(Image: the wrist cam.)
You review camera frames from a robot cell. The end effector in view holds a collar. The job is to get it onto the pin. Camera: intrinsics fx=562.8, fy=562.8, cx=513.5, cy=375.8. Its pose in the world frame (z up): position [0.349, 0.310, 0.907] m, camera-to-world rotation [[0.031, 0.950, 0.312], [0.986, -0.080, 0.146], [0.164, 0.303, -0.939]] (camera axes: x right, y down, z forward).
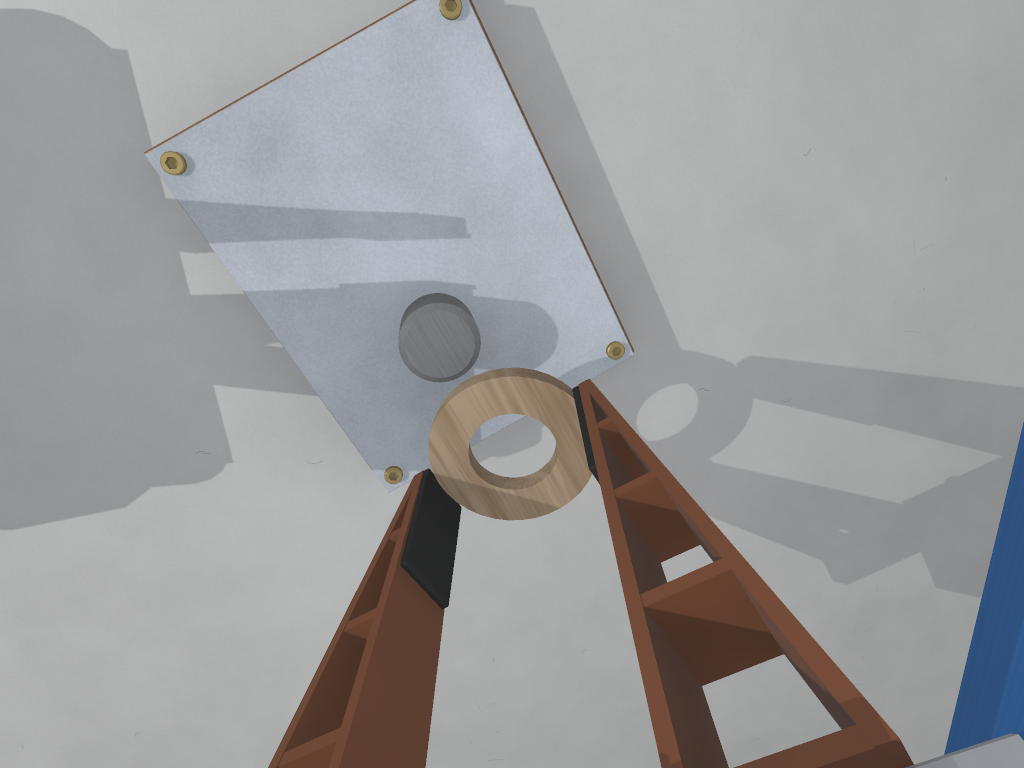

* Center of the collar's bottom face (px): (513, 441)
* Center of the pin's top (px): (440, 345)
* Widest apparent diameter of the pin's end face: 69 px
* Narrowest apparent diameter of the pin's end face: 66 px
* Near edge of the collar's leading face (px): (490, 369)
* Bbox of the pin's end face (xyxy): [405, 311, 474, 377]
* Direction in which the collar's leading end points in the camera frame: [0.00, -0.43, 0.90]
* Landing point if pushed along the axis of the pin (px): (509, 433)
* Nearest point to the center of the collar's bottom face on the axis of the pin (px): (441, 350)

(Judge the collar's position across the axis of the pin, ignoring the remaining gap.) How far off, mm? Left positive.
-12.0 mm

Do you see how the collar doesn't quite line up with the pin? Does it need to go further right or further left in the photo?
It needs to go further left.

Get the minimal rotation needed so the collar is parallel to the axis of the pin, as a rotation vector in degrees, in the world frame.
[-10, -7, 0]

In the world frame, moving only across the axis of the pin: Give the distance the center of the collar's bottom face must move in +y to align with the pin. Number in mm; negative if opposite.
-19.3

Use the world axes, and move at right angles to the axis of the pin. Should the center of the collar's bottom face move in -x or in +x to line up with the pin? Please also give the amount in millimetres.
29.8 mm -x

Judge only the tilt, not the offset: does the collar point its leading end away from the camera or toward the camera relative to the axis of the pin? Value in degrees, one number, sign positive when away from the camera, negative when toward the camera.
-5

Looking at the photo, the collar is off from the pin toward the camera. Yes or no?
No

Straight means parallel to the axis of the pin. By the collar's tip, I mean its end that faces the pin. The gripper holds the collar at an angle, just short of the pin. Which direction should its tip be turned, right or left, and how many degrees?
Left, 11 degrees

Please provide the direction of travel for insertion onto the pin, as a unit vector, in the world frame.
[0.00, 0.00, -1.00]

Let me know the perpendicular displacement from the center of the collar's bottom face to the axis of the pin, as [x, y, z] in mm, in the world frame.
[-29.8, -19.3, 0.0]
